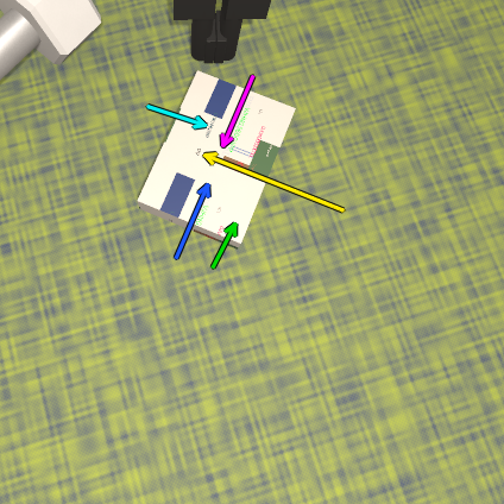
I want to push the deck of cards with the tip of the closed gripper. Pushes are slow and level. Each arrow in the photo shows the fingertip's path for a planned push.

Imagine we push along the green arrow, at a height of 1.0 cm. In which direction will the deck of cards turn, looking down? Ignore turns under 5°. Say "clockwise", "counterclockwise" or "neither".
counterclockwise
